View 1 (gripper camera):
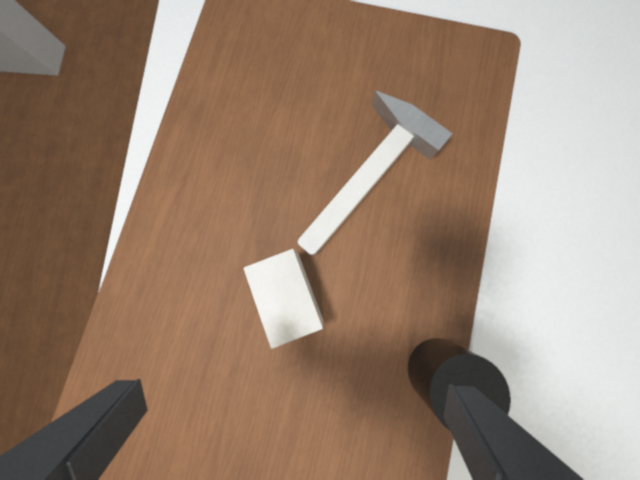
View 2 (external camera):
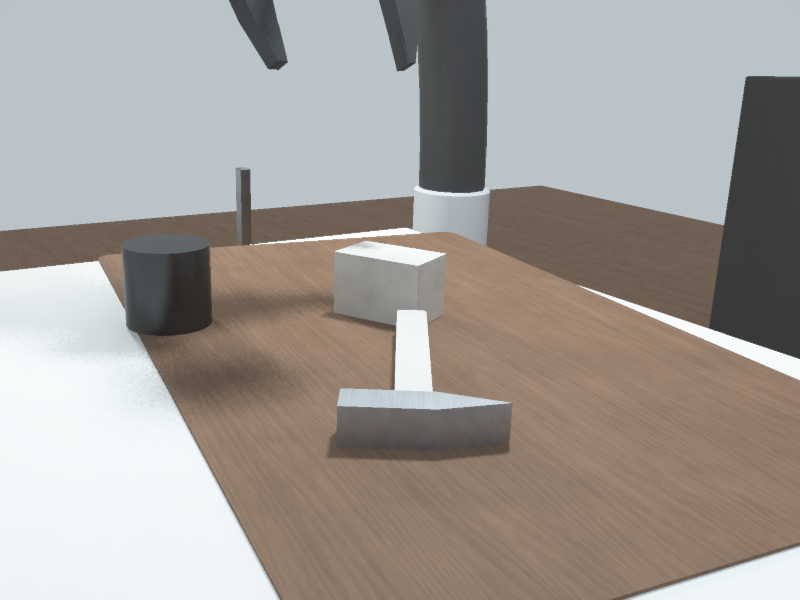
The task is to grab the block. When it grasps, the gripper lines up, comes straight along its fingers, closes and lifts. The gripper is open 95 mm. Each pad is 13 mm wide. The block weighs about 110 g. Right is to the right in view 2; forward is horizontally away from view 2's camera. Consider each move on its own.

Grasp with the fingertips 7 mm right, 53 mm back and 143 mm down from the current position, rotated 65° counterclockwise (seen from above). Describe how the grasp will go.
A finger hits the block on the way in.

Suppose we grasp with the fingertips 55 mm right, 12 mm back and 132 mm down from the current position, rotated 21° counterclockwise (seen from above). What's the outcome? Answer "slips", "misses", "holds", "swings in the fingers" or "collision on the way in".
holds

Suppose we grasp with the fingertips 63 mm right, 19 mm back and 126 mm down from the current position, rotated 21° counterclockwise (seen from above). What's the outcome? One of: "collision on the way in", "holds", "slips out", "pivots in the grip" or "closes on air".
holds

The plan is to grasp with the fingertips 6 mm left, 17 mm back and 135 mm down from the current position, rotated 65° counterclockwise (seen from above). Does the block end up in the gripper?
No

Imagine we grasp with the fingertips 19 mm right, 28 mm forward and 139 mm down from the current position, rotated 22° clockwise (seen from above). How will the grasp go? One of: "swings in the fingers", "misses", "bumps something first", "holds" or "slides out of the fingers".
slides out of the fingers

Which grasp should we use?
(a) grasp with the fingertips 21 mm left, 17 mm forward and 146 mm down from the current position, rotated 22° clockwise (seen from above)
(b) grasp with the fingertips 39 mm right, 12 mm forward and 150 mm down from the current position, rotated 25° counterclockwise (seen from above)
(b)
